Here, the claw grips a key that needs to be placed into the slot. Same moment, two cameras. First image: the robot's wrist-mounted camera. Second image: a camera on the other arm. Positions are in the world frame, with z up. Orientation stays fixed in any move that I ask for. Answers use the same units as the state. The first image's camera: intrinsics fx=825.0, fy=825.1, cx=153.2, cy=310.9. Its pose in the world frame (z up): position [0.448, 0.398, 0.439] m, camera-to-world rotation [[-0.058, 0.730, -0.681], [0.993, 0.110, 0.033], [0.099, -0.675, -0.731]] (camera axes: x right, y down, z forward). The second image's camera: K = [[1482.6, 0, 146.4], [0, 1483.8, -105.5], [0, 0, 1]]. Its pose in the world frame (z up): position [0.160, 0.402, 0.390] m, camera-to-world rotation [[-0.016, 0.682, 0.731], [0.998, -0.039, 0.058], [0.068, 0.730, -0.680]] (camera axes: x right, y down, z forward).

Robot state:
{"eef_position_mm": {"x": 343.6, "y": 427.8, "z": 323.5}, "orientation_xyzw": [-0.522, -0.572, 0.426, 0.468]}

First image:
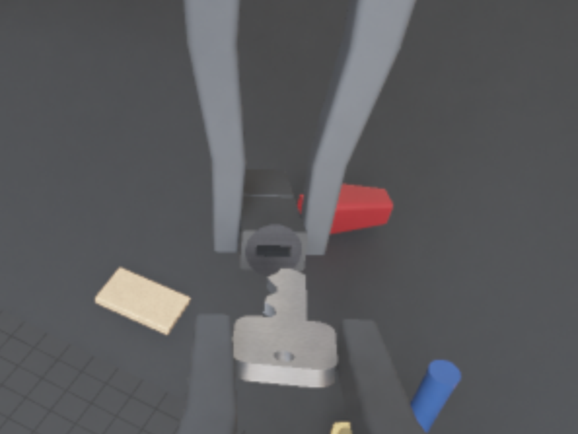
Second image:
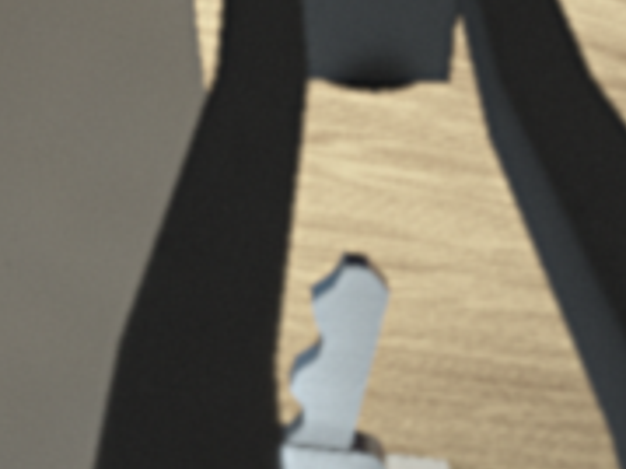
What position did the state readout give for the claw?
{"x": 343.6, "y": 427.8, "z": 323.5}

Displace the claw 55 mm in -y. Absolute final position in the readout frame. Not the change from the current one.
{"x": 343.6, "y": 372.8, "z": 323.5}

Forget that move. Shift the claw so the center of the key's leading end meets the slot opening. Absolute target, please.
{"x": 322.2, "y": 428.3, "z": 310.9}

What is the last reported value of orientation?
[-0.522, -0.572, 0.426, 0.468]
